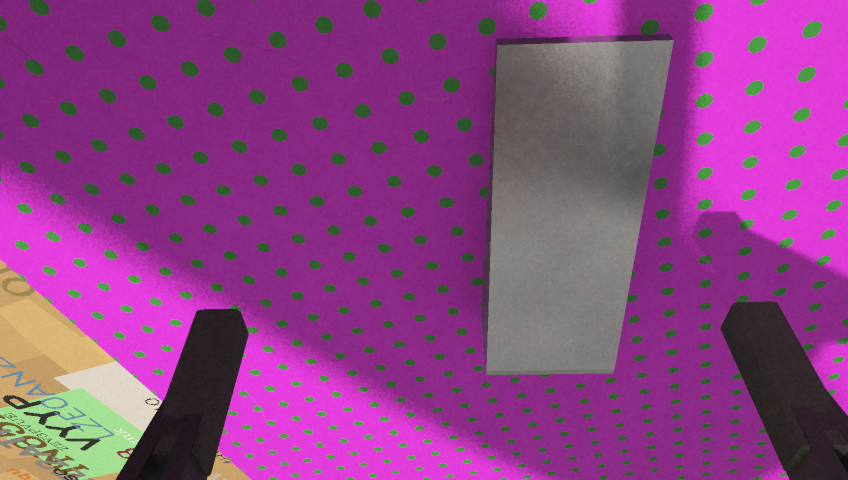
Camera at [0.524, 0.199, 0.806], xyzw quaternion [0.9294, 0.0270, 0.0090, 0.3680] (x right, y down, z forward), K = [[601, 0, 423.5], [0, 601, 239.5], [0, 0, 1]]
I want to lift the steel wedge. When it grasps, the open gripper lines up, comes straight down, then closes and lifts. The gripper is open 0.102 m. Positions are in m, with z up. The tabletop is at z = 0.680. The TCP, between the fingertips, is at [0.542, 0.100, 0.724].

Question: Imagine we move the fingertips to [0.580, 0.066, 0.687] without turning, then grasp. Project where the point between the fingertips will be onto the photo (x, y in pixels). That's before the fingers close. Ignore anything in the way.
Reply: [587, 300]

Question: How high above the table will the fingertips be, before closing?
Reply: 0.007 m

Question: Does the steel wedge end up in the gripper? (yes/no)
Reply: yes

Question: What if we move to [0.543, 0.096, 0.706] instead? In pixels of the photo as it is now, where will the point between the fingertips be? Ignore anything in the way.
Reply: [480, 271]

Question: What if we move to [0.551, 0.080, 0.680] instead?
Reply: [494, 244]

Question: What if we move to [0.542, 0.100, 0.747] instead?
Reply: [491, 415]

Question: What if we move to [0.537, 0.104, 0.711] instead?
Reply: [462, 260]

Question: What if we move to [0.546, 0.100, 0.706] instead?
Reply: [497, 262]

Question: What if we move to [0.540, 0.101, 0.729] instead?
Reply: [475, 335]

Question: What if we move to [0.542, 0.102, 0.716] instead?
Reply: [482, 283]
